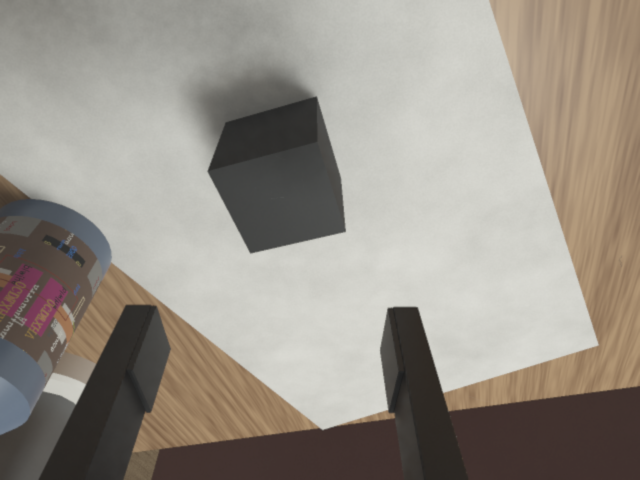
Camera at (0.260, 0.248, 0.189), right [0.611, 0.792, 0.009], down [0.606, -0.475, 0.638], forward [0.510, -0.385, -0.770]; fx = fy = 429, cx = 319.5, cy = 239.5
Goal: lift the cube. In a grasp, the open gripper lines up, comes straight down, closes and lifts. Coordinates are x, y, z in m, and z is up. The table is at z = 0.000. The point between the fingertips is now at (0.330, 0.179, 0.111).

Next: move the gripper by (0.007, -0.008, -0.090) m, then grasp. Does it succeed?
Yes

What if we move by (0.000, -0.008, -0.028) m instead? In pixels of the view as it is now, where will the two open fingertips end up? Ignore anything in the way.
(171, 271) and (353, 273)

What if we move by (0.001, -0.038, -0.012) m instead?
(101, 344) and (284, 345)
